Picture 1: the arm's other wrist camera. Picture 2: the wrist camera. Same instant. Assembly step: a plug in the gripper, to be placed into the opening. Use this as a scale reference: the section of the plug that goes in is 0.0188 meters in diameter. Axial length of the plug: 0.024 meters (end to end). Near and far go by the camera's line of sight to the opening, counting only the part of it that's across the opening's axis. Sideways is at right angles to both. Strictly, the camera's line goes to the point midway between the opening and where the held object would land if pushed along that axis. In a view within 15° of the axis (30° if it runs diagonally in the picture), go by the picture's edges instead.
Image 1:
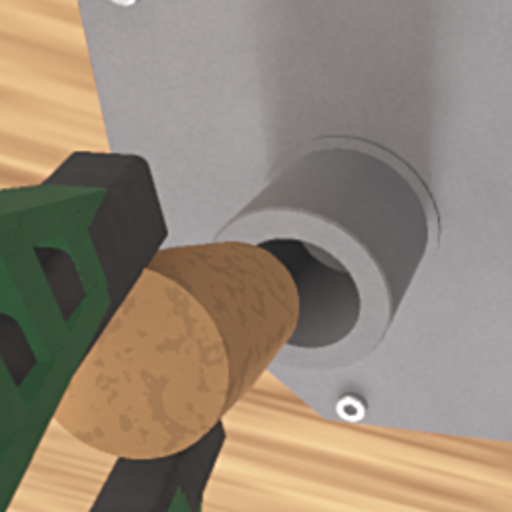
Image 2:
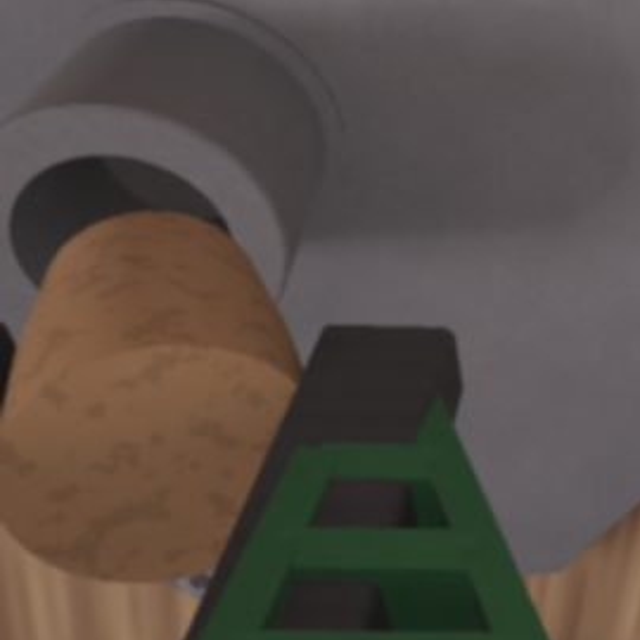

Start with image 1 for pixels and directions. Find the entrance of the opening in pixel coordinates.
x=297, y=295
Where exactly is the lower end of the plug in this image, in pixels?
x=238, y=301
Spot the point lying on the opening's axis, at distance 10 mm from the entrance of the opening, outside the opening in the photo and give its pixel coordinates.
x=269, y=332
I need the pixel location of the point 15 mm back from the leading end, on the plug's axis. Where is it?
x=175, y=337
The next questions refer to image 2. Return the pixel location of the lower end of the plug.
x=155, y=295
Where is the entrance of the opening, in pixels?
x=125, y=247
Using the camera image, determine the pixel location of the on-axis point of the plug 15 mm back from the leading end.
x=164, y=397
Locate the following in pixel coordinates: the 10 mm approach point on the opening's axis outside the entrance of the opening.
x=89, y=304
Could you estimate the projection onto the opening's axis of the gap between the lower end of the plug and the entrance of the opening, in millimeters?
13
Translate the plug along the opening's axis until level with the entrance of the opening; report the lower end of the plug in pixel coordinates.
x=194, y=223
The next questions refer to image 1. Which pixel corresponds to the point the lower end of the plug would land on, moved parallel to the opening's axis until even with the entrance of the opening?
x=278, y=255
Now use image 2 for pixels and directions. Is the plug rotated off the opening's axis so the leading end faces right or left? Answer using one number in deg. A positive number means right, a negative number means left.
-13.8
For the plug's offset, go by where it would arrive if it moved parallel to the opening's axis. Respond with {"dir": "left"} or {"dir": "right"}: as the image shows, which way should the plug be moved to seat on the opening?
{"dir": "left"}
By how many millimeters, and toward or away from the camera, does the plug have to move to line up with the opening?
6 mm away from the camera.
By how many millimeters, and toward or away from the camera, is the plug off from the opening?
6 mm toward the camera.
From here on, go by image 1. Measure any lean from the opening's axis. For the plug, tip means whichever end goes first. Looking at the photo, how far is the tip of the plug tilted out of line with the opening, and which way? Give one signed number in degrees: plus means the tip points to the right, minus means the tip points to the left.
9.3°
